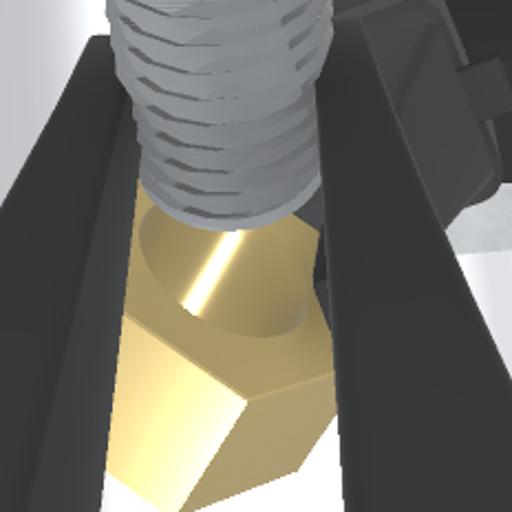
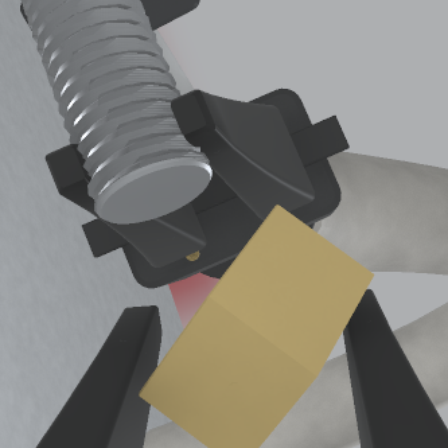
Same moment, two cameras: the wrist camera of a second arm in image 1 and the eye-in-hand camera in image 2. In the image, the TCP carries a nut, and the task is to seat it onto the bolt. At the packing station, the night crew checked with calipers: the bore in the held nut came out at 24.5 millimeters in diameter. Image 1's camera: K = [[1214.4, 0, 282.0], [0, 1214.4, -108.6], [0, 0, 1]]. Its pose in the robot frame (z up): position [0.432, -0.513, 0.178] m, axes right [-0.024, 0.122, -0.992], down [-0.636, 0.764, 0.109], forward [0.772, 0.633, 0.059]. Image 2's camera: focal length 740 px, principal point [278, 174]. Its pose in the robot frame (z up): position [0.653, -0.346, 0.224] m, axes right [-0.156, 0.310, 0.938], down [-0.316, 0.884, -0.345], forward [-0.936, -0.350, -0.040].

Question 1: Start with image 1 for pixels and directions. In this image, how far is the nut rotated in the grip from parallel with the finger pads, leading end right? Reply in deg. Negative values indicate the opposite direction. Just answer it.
+50

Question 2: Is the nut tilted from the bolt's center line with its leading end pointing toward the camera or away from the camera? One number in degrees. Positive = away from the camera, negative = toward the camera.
+15

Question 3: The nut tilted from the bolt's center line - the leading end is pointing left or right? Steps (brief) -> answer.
Leading end at [225, 262]
20 mm back along its center line: [160, 371]
If it were straight, that would be at [234, 345]
The difference has a component of 74.1 px left
At about 7.31 px/mm, that's 74.1 / 7.31 = 10.1 mm
Its tail end leans asin(10.1 / 20) = 30° that way, so its leading end points right
So: Right

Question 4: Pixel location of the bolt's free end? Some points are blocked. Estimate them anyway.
[233, 151]

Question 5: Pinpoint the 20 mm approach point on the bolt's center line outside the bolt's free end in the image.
[242, 250]

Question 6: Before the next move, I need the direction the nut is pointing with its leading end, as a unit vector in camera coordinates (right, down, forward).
[0.45, -0.83, -0.32]

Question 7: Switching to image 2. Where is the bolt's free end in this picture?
[157, 195]

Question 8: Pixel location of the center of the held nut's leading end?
[210, 297]

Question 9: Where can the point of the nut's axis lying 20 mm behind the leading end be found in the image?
[300, 363]

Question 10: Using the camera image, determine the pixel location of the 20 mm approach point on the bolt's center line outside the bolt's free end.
[194, 290]

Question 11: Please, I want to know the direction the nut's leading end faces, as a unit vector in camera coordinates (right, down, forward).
[-0.81, -0.59, 0.05]

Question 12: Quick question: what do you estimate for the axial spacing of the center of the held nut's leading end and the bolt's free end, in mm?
22.4 mm

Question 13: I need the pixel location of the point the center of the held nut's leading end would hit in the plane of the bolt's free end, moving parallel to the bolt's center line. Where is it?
[168, 190]

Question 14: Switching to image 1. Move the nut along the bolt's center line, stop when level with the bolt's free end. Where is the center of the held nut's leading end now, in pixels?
[214, 153]
